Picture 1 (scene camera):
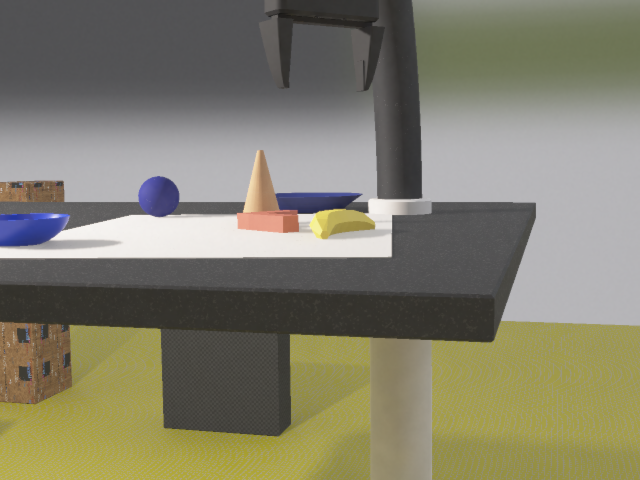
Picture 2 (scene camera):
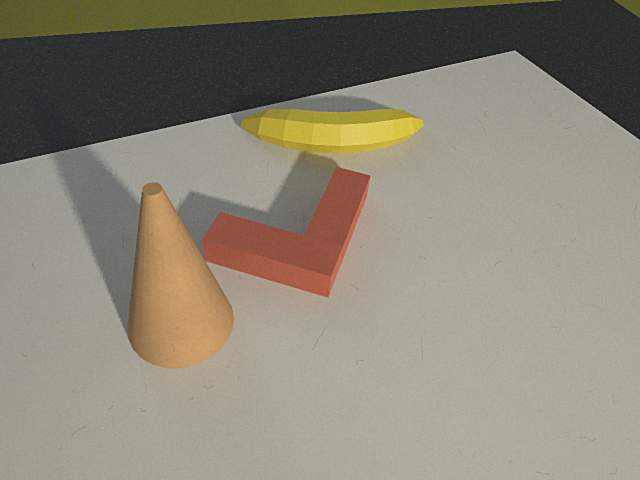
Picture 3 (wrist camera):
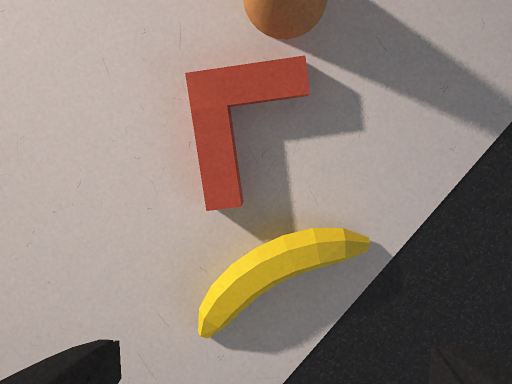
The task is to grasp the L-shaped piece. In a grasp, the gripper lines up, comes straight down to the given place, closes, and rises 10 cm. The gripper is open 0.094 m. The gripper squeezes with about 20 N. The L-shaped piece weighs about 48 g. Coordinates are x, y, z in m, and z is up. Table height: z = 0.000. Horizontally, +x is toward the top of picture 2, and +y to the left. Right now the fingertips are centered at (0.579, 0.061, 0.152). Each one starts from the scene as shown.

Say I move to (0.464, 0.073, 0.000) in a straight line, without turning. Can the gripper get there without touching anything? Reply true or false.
false

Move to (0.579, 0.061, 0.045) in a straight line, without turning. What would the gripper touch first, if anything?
Nothing

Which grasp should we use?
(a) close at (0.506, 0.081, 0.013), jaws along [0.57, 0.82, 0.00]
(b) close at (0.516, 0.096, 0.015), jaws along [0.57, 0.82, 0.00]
(a)

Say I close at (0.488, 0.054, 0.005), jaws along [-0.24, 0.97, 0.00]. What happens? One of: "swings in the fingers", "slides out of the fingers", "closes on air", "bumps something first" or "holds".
bumps something first

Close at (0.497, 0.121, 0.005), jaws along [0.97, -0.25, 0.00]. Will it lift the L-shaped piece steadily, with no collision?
No.

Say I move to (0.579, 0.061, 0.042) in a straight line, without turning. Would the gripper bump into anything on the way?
No.
